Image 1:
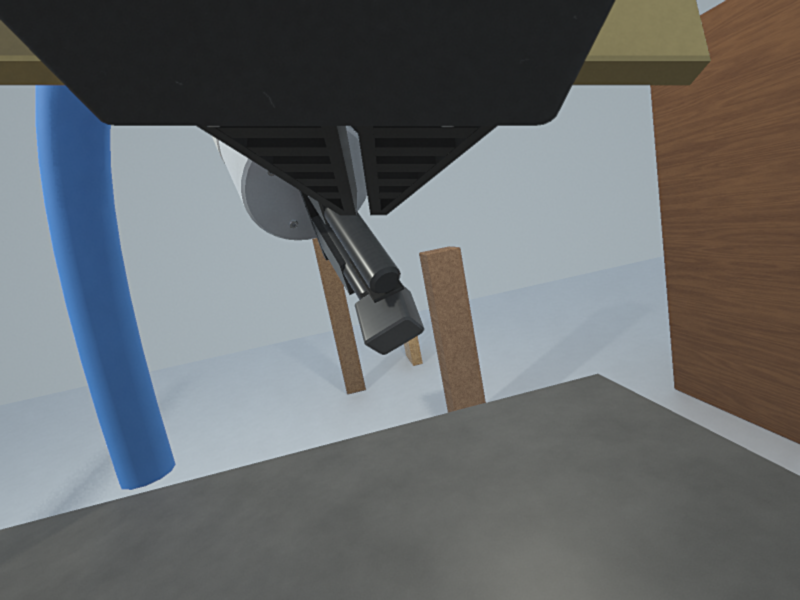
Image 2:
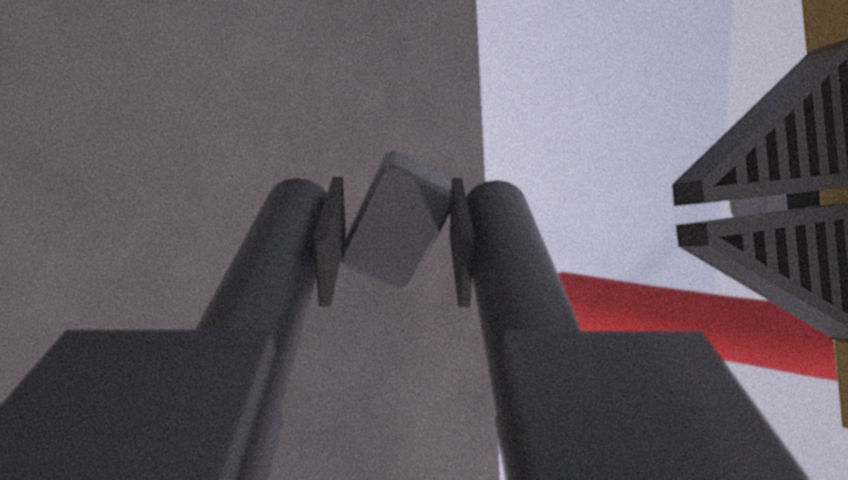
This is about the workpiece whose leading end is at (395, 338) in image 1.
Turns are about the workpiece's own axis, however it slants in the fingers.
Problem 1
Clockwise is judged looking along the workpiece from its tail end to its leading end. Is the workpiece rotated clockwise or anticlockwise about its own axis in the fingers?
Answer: Clockwise

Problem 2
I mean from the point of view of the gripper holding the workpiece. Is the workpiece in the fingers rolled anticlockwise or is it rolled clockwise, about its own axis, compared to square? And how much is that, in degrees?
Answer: Clockwise, 26°

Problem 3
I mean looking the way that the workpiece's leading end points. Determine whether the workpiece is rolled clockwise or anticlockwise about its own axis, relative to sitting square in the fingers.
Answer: Clockwise

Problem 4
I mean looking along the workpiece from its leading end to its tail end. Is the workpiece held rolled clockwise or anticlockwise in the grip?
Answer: Anticlockwise
